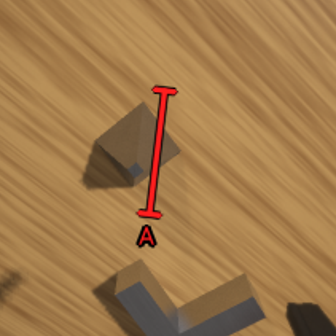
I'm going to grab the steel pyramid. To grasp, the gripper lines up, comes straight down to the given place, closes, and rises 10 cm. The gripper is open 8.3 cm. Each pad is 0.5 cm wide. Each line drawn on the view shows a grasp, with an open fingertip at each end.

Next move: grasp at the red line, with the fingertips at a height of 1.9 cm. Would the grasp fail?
Yes.
